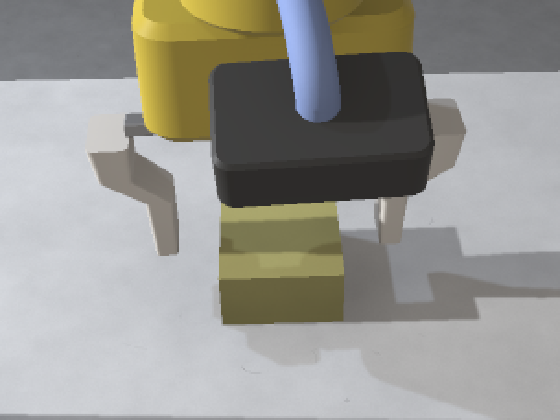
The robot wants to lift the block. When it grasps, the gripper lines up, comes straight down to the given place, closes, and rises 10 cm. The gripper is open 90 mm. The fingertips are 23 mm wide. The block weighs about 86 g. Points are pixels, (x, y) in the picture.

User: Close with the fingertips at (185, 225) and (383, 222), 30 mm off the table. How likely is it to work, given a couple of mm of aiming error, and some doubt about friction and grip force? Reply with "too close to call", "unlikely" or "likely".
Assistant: unlikely
